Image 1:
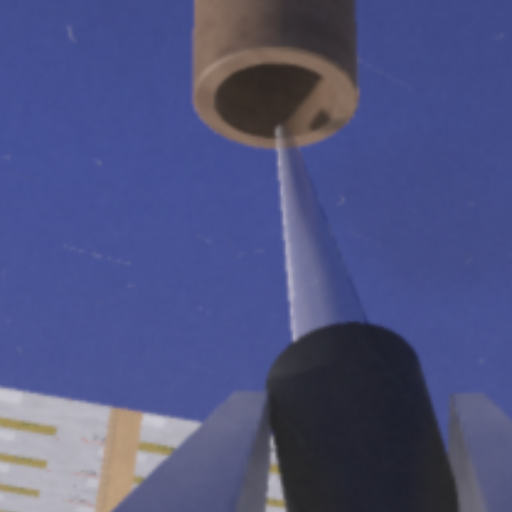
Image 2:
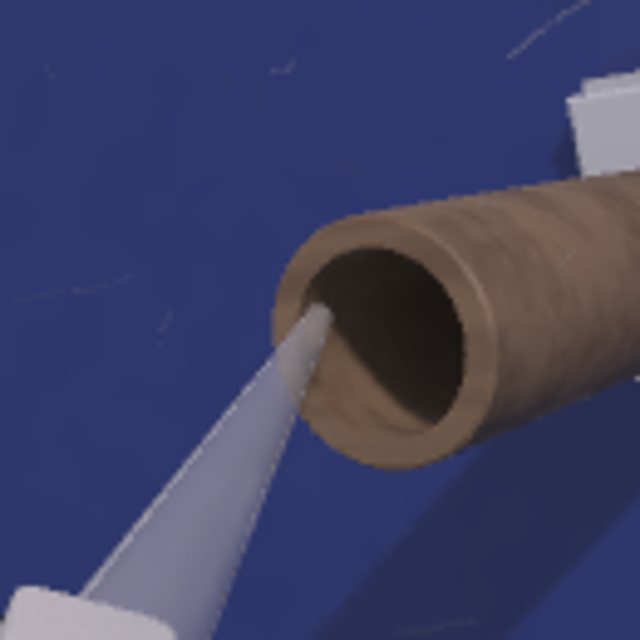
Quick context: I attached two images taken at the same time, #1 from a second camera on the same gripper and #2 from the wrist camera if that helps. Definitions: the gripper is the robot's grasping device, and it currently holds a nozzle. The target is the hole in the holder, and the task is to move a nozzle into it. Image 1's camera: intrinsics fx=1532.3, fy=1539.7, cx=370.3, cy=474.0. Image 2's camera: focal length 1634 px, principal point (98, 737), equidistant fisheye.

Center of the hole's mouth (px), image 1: (276, 102)
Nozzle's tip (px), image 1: (283, 130)
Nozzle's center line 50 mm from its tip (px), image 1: (336, 354)
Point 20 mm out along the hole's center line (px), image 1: (277, 227)
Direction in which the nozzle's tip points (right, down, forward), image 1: [-0.17, -0.69, 0.71]
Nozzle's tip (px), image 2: (321, 315)
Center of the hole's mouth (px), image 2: (378, 344)
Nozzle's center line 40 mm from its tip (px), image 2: (168, 580)
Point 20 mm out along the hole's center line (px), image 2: (243, 386)
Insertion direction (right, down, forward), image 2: [0.65, -0.35, 0.67]
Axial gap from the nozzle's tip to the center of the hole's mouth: 0.6 mm
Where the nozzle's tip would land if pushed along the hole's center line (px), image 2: (324, 314)
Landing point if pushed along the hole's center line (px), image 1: (283, 127)
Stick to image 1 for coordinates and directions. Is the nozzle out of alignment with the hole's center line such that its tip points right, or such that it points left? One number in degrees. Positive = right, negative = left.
-7
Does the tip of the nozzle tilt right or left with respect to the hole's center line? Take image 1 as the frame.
Left
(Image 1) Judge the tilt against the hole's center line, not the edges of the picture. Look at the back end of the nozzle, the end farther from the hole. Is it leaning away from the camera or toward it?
Toward it
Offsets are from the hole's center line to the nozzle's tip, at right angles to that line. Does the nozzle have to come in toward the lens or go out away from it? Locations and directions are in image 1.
in
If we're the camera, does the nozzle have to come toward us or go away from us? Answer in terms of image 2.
toward us
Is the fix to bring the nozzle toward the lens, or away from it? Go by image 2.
Toward the lens, 4.5 mm.
